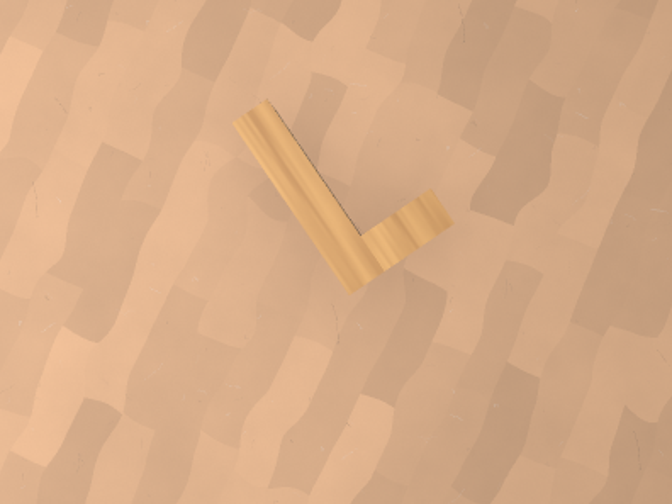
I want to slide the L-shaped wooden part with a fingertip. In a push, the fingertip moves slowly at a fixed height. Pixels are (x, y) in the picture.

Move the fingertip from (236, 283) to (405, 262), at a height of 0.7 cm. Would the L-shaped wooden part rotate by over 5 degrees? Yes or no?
Yes
